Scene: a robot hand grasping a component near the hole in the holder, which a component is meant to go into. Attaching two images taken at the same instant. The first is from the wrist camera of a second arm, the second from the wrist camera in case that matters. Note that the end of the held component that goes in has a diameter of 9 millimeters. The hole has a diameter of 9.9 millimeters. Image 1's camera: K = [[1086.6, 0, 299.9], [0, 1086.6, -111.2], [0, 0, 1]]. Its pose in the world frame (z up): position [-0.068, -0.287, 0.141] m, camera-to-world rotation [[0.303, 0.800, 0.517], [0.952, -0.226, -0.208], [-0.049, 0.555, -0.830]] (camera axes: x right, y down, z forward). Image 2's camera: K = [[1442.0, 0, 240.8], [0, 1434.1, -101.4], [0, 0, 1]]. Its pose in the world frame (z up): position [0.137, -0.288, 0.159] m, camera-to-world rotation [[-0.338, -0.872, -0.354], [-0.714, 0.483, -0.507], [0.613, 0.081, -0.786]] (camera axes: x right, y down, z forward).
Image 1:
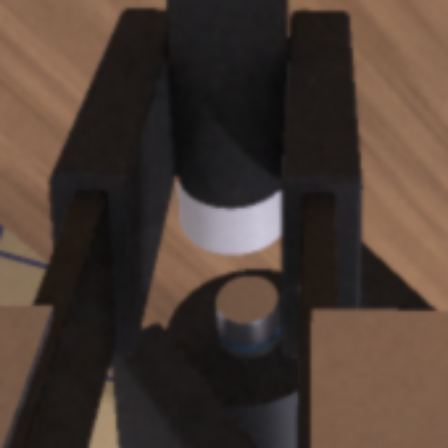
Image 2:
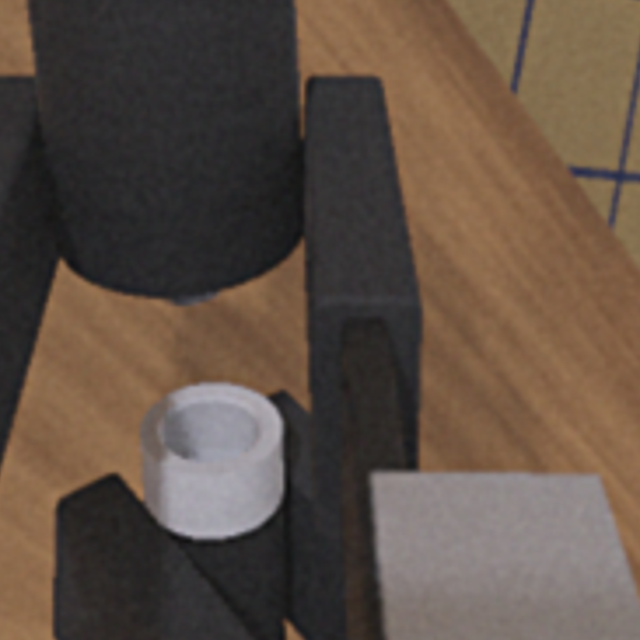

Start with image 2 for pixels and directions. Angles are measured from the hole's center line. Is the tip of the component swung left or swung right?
It's swung right.
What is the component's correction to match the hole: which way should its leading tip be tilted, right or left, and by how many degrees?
Left, 2.1 degrees
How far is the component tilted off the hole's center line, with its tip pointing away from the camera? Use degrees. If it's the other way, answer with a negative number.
2.3
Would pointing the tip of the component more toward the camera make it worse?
No
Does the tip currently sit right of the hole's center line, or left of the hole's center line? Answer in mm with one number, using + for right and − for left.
-1.8
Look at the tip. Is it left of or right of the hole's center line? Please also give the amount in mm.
1.8 mm left
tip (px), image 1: [247, 299]
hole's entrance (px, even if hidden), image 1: [234, 214]
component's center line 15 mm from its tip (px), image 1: [254, 375]
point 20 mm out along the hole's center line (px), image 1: [238, 323]
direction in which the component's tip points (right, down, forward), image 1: [-0.05, -0.90, -0.42]
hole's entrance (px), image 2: [210, 427]
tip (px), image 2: [186, 280]
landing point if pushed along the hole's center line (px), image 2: [192, 424]
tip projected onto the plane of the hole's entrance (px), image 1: [244, 205]
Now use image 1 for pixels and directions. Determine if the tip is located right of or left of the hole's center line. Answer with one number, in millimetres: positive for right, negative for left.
1.3
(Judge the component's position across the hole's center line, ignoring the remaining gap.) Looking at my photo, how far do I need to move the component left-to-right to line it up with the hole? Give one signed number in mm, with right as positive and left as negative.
-1.3 mm
